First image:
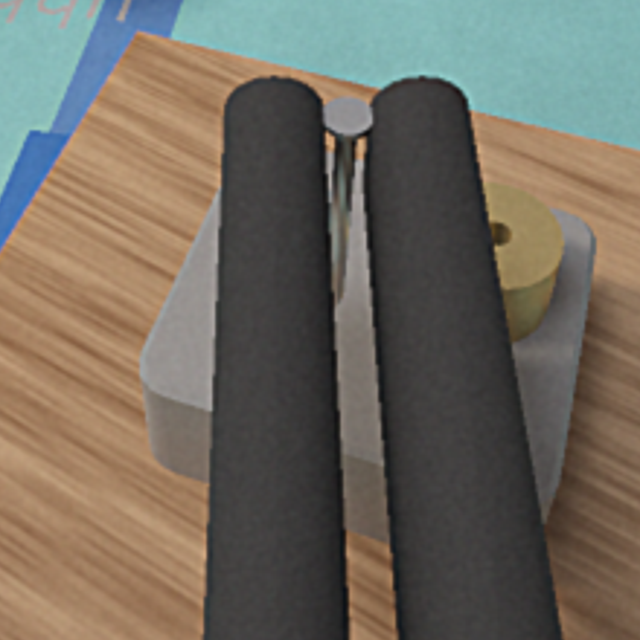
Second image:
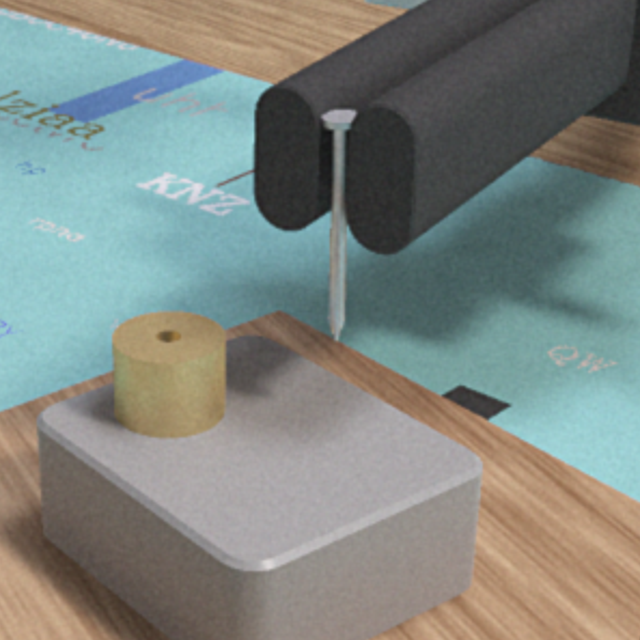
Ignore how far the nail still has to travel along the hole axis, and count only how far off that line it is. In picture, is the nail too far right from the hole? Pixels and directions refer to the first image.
No

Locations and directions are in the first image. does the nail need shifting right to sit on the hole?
yes

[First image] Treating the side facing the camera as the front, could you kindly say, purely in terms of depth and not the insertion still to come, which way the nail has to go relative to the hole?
Toward the back

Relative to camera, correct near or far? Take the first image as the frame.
Far

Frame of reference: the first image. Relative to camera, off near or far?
Near
